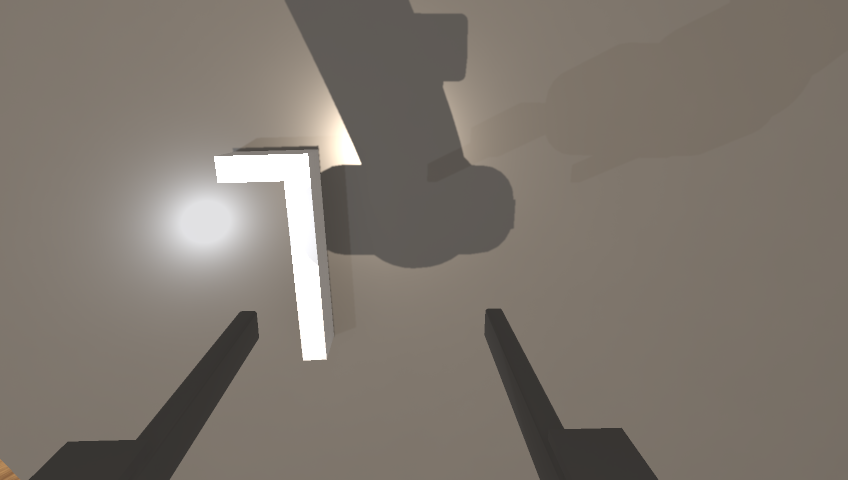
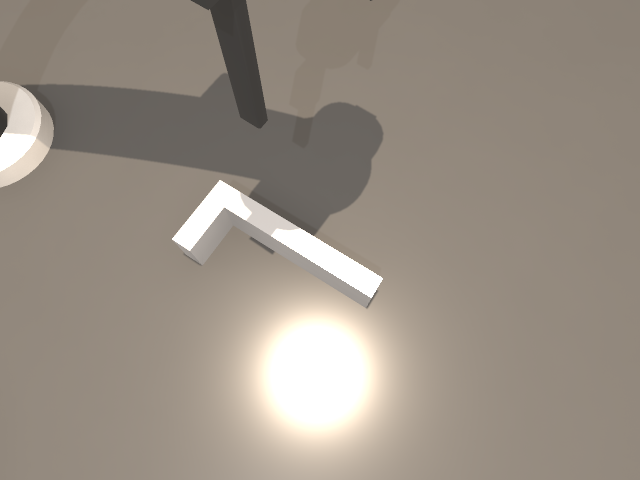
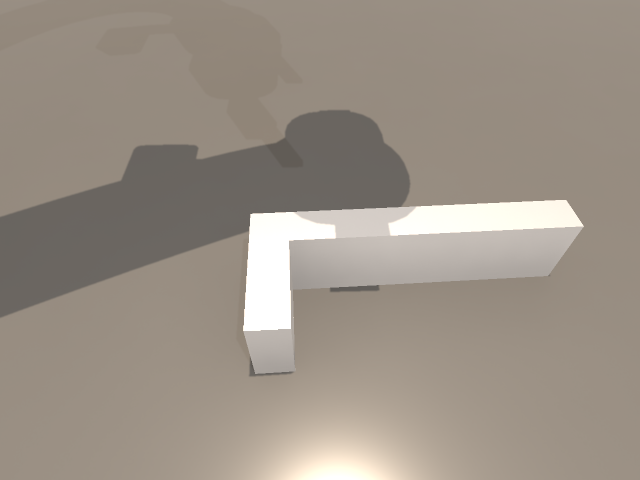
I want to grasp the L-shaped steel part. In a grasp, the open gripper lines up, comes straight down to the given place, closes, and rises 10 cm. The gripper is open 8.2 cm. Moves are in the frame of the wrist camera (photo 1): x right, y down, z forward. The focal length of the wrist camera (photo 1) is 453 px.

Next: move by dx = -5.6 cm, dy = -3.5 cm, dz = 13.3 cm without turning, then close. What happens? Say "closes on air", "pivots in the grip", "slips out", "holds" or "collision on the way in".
holds
